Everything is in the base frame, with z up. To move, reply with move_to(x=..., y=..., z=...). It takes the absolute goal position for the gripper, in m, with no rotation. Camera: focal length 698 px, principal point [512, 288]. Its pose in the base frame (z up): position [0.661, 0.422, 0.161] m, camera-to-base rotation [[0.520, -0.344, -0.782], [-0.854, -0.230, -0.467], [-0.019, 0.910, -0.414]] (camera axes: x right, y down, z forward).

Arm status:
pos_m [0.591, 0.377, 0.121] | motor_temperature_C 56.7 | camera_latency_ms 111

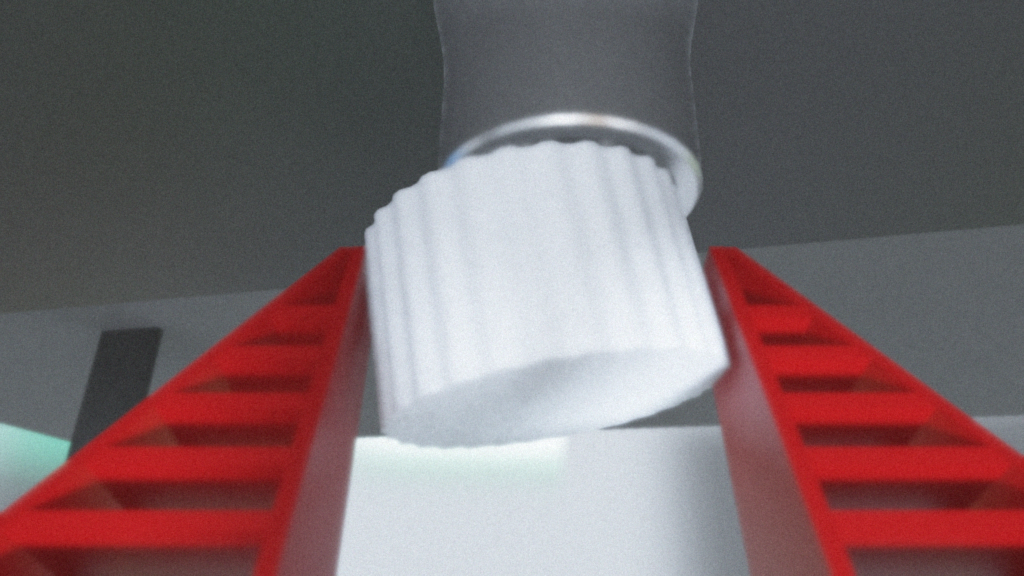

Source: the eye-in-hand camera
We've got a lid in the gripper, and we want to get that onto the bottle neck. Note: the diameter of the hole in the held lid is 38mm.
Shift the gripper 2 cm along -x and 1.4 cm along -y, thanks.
move_to(x=0.571, y=0.363, z=0.121)
